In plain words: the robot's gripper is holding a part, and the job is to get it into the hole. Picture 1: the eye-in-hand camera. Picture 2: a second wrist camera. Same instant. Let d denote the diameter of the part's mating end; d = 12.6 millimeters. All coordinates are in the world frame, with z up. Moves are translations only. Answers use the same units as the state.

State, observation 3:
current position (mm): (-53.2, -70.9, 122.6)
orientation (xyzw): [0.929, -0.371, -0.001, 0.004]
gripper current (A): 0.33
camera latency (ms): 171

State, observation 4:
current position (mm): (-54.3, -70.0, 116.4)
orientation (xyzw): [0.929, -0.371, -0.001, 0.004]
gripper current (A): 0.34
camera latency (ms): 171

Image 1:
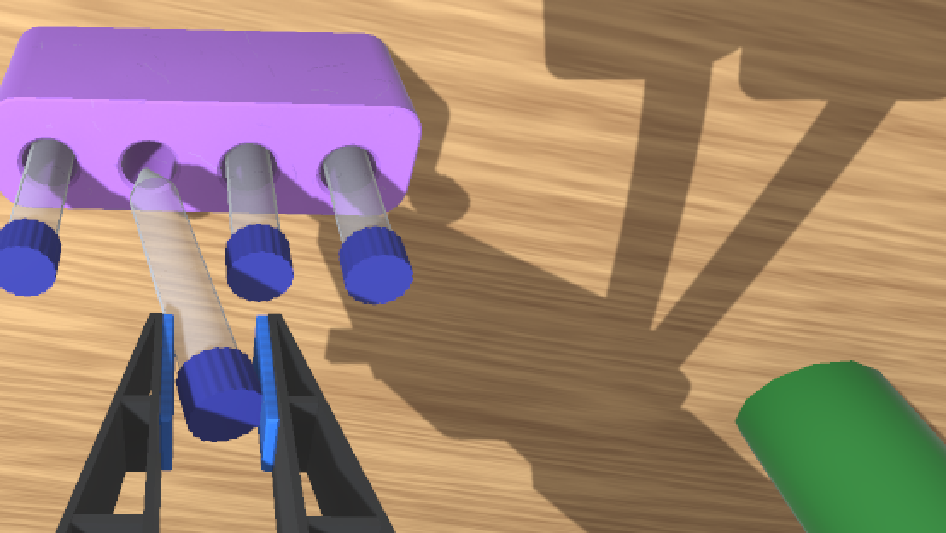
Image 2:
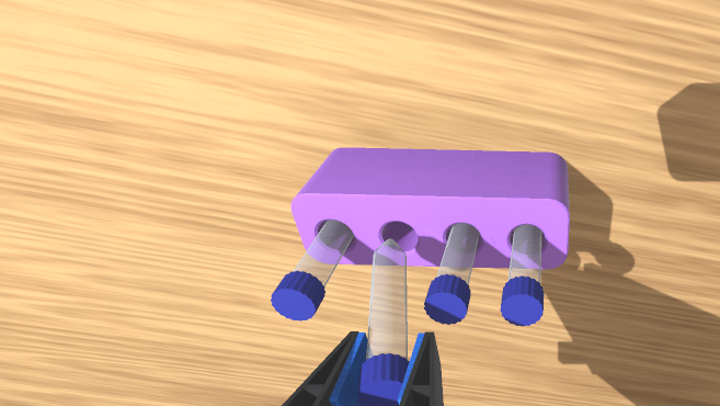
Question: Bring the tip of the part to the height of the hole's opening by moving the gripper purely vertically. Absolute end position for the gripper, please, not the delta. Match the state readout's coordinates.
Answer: (-54.3, -70.0, 106.4)
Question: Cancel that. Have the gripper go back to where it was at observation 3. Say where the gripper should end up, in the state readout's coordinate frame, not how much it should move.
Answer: (-53.2, -70.9, 122.6)
